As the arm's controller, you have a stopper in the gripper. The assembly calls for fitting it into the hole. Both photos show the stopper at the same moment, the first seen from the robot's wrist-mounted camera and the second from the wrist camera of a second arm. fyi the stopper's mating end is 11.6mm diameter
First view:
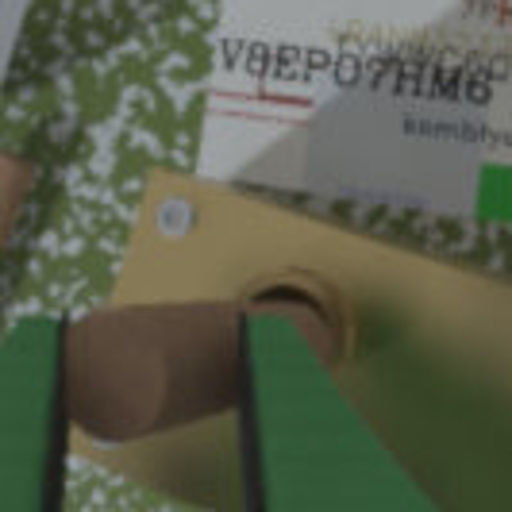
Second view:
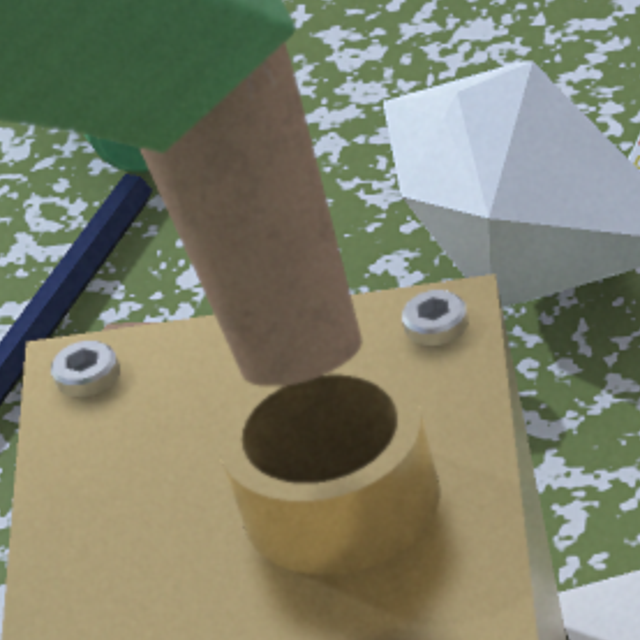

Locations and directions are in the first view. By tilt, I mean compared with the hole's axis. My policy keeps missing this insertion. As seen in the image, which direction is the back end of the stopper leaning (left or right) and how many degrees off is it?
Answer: Left, 17 degrees
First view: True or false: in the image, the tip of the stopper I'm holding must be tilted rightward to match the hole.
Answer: False
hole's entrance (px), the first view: [284, 333]
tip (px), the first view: [295, 342]
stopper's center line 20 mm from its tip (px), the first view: [210, 356]
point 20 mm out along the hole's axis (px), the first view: [254, 347]
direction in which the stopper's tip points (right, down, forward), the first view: [0.54, 0.12, 0.84]
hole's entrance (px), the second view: [319, 428]
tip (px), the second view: [301, 355]
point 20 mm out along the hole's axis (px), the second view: [258, 217]
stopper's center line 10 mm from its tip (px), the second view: [257, 228]
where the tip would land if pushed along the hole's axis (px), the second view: [329, 451]
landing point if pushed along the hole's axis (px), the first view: [307, 335]
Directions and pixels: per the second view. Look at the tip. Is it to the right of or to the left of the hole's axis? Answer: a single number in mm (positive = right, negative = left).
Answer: 0
